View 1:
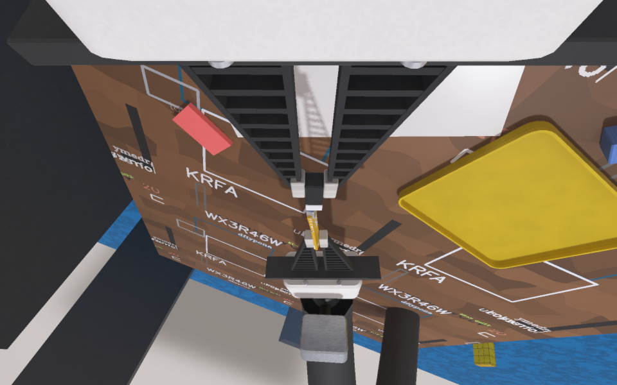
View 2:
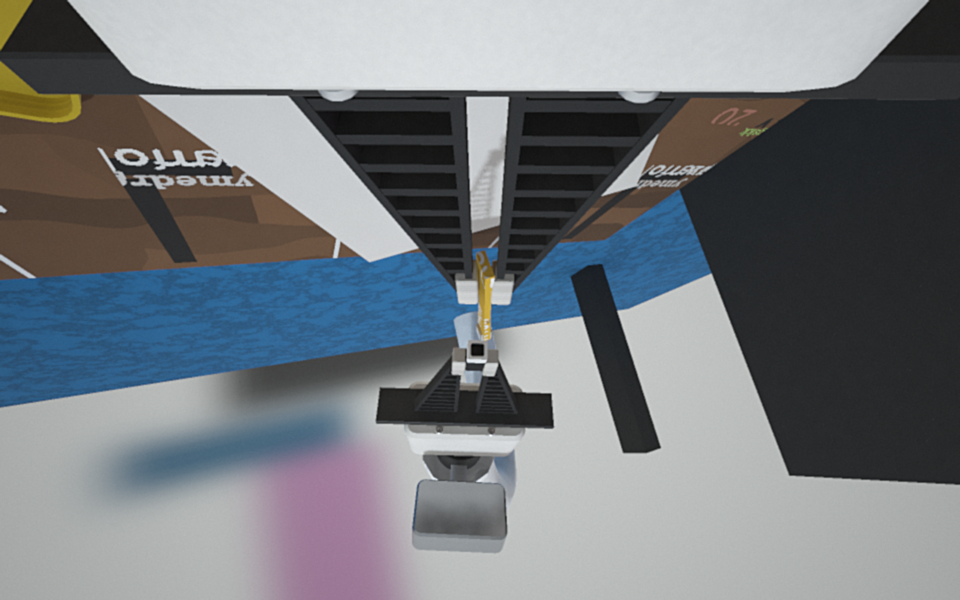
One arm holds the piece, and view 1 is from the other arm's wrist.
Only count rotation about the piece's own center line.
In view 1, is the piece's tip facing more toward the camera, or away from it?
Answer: Toward
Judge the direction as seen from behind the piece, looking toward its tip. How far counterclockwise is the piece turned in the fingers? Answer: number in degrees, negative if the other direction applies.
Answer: 19
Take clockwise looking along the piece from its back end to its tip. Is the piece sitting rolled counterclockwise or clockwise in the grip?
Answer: Counterclockwise
